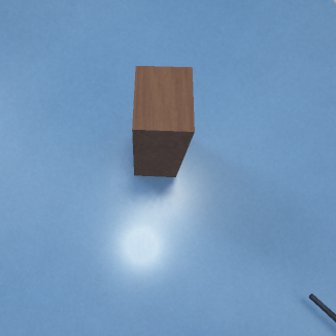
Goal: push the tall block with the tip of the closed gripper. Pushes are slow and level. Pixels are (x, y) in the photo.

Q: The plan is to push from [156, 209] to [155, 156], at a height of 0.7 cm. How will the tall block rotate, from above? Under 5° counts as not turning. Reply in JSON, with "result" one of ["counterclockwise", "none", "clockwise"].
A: {"result": "none"}
